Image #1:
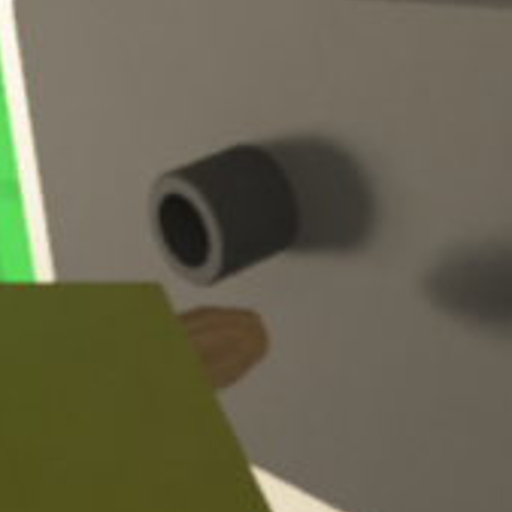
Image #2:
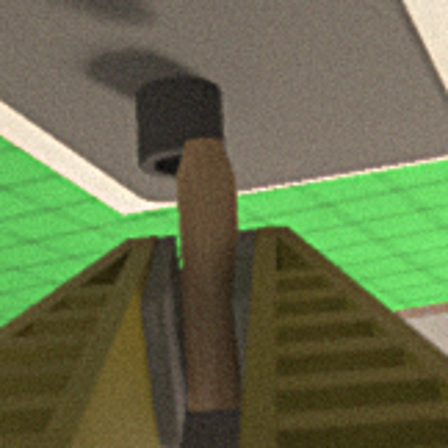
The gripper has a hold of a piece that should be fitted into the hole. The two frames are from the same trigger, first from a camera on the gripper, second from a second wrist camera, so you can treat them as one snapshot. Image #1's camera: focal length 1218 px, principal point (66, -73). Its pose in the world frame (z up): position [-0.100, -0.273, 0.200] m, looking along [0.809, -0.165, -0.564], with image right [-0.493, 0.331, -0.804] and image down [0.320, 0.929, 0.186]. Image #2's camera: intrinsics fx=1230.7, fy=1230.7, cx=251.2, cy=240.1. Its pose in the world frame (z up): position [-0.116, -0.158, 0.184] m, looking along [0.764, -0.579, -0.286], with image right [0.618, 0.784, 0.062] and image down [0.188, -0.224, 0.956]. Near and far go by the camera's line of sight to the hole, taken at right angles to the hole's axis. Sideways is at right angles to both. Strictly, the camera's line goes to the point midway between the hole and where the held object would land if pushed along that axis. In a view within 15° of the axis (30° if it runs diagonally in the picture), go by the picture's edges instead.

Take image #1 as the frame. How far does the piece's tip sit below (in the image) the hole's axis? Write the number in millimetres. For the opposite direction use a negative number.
11.6

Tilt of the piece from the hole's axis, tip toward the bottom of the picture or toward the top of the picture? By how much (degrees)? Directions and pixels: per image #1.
Down, 7 deg

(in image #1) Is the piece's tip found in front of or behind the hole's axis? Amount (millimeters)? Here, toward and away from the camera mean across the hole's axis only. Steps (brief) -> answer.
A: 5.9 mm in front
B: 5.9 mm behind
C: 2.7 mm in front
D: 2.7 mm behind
Image #1: tip at (254, 333), hole at (183, 230)
Image #2: tip at (204, 142), hole at (182, 165)
Let g be the gap along the axis, d the offset away from image #1's camera, and s the offset downward in image #1
s ≈ 11.6 mm
In image #1 it looks -2.4 mm out along the axis: 0.82 g + 0.57 d - 0.03 s = -2.4
In image #2 it looks 2.9 mm across the axis (right is positive): 0.77 d + 0.64 s = 2.9
Solving: g = 1.6 mm, d = -5.9 mm
So: A
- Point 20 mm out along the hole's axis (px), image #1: (22, 300)
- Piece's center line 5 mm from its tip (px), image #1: (210, 348)
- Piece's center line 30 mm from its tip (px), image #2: (218, 379)
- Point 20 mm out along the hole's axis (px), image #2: (189, 307)
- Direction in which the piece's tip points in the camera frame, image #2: [-0.06, -0.99, 0.12]
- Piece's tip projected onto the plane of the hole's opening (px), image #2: (203, 129)
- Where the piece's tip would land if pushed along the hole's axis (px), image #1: (267, 326)
